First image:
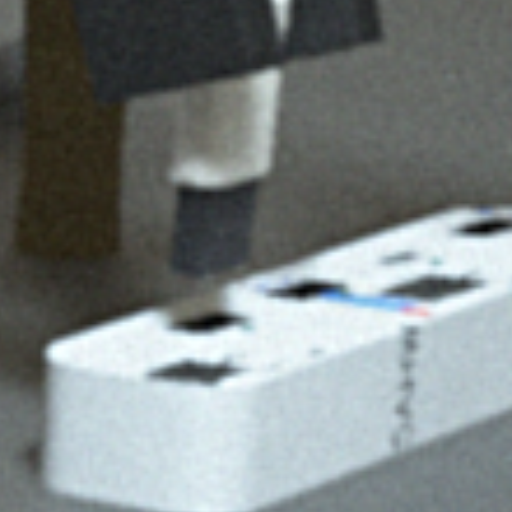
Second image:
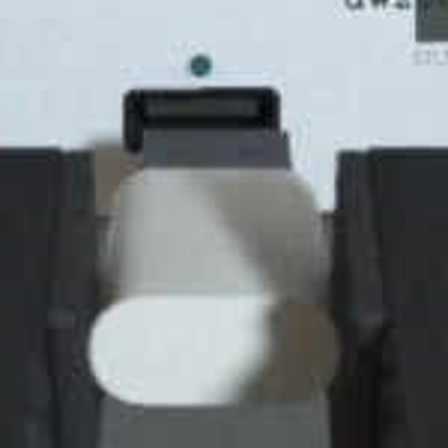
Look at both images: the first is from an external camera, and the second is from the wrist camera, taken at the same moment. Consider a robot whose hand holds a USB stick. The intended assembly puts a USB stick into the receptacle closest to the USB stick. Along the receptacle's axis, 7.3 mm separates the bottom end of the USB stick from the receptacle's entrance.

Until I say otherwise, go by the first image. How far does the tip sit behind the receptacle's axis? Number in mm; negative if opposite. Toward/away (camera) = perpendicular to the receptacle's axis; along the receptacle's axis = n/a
-1.1
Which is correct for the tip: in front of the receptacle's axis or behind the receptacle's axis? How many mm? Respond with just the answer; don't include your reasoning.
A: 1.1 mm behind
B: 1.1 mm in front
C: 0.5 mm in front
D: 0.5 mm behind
B
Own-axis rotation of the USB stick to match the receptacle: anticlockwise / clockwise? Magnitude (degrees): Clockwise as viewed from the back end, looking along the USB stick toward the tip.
Anticlockwise, 0.9°
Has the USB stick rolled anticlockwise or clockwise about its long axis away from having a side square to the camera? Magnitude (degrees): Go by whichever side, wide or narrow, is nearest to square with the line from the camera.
Clockwise, 28.1°
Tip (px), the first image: [208, 268]
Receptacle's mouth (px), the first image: [209, 323]
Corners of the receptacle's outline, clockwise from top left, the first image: [167, 329], [216, 312], [250, 318], [202, 334]
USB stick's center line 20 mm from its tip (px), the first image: [226, 111]
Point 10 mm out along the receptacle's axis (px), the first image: [214, 245]
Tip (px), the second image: [216, 153]
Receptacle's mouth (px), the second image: [201, 120]
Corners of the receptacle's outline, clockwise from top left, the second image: [130, 96], [271, 94], [272, 145], [132, 147]
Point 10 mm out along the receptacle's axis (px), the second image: [200, 168]
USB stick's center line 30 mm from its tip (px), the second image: [215, 319]
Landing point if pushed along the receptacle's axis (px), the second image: [216, 120]
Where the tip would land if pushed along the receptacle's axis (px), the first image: [204, 325]
